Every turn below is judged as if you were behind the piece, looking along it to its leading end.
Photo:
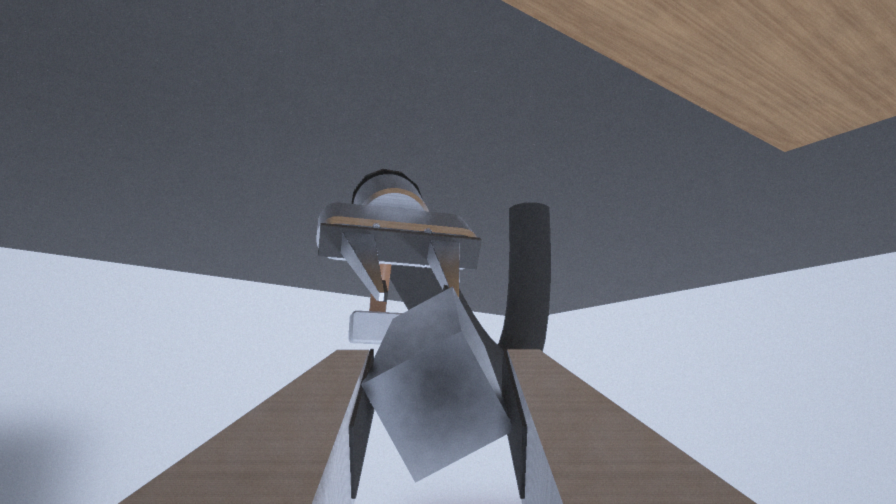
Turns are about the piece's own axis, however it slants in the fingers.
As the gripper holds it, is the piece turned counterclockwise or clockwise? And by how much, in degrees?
28° counterclockwise
